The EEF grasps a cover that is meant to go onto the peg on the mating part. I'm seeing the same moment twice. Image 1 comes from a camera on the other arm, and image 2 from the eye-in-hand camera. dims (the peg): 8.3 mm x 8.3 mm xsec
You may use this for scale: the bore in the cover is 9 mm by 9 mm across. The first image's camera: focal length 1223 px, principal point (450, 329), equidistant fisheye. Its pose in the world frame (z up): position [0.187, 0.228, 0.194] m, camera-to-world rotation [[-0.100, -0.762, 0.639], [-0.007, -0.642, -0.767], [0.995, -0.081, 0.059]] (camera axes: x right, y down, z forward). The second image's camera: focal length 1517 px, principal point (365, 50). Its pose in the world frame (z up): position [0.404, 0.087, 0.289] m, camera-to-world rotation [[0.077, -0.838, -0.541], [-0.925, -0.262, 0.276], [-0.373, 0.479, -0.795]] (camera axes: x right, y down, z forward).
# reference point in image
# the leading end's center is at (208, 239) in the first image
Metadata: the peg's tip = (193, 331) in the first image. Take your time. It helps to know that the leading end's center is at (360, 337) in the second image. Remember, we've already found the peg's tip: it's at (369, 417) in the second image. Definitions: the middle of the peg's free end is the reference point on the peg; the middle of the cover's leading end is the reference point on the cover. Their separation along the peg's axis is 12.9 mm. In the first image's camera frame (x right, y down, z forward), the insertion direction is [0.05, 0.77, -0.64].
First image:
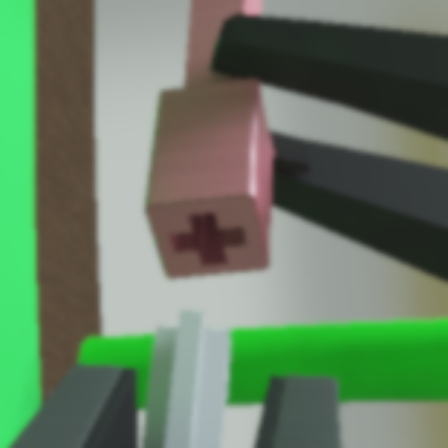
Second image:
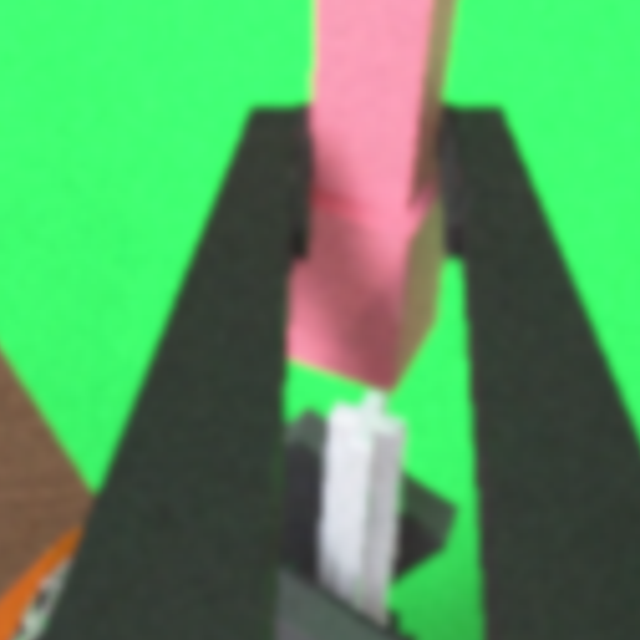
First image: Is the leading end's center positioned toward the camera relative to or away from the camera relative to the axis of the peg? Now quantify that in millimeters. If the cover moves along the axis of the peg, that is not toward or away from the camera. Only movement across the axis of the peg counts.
Toward, 2 mm
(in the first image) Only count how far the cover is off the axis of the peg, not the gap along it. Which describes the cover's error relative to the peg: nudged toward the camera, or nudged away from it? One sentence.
It's nudged toward the camera.
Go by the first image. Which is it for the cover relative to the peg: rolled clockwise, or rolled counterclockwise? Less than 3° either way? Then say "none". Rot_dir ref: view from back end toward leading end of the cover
Clockwise
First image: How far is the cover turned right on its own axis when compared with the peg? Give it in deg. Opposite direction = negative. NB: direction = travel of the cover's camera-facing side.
-8.7
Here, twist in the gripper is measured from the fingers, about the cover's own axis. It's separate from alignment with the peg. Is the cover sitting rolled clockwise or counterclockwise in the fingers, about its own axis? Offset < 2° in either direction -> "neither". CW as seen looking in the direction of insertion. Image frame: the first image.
Clockwise
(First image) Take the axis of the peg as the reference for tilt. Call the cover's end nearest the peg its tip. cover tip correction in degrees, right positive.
-2.0
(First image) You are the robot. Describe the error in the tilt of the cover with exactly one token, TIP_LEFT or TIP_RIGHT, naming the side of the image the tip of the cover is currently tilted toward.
TIP_RIGHT
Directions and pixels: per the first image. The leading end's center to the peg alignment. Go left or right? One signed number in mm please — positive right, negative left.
0
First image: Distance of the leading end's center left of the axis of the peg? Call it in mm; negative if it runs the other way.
0
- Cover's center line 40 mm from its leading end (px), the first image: (223, 39)
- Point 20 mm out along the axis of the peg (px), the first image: (208, 208)
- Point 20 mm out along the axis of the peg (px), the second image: (380, 288)
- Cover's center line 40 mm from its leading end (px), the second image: (385, 24)
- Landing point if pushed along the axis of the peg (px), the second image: (353, 417)
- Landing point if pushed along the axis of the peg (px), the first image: (199, 321)
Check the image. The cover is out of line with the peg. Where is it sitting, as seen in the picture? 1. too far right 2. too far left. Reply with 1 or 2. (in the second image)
2
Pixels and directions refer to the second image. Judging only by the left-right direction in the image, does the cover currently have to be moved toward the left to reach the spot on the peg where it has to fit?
No
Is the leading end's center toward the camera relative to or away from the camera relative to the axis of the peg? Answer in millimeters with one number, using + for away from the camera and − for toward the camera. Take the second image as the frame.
0
